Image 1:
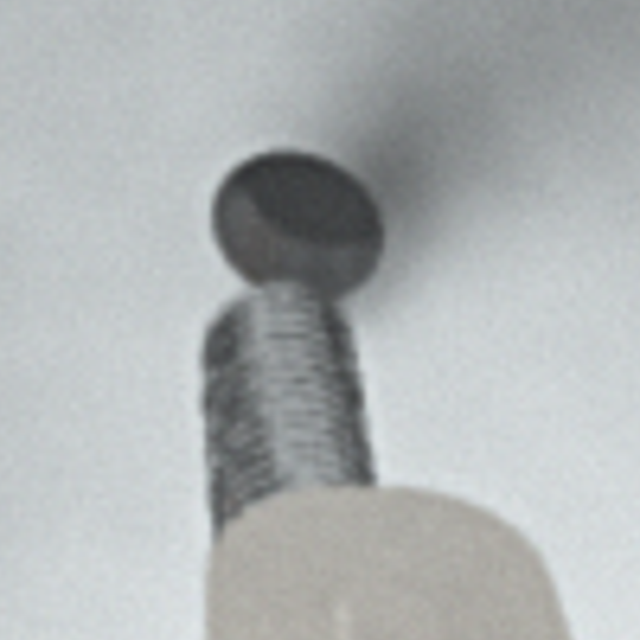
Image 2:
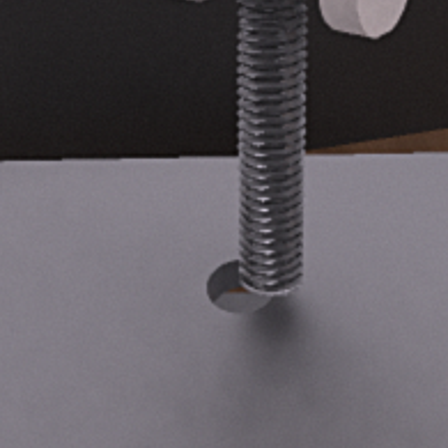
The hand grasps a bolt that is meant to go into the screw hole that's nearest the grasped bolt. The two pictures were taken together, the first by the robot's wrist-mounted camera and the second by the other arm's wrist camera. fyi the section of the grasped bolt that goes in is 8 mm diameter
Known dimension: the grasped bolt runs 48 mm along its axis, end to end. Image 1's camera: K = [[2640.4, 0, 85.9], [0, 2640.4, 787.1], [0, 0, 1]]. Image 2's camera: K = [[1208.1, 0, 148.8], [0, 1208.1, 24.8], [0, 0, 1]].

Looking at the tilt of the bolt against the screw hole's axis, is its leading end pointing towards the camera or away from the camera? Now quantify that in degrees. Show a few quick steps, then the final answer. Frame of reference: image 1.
Leading end at (276, 349)
10 mm back along its center line: (288, 455)
If it were straight, that would be at (223, 471)
The difference has a component of 33.5 px towards the camera
At about 16.27 px/mm, that's 33.5 / 16.27 = 2.1 mm
Its back end leans asin(2.1 / 10) = 12° that way, so its leading end points away from the camera
=> away, 12 degrees
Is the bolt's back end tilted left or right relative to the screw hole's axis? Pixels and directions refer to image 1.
right
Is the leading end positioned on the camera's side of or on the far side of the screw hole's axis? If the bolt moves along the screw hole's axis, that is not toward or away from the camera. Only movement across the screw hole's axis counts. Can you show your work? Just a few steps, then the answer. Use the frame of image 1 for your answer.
Image 1: leading end at (276, 349), screw hole at (296, 229)
Image 2: leading end at (270, 281), screw hole at (241, 285)
Let g be the gap along the axis, d the offset away from image 1's camera, and s the offset to the right in image 1
s ≈ 1.5 mm
In image 1 it looks 5.7 mm out along the axis: 0.59 g + 0.81 d - 0.01 s = 5.7
In image 2 it looks 0.2 mm out along the axis: 0.66 g - 0.63 d + 0.41 s = 0.2
Solving: g = 3.6 mm, d = 4.4 mm
=> far side
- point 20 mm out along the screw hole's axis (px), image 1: (184, 475)
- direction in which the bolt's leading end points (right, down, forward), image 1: [0.00, -0.63, 0.78]
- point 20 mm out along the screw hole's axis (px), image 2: (227, 171)
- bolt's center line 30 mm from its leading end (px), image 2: (272, 51)
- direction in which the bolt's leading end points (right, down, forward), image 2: [0.03, 0.95, 0.32]
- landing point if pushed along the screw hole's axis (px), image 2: (272, 300)
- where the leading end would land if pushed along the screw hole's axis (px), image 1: (295, 308)
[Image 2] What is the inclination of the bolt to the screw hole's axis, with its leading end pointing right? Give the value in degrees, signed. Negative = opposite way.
-5
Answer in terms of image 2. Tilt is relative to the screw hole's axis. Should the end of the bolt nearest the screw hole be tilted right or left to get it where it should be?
right
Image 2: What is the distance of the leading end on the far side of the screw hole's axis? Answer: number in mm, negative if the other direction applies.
-2.8
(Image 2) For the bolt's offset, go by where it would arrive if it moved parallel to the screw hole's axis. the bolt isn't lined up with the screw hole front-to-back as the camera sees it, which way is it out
forward, toward the camera
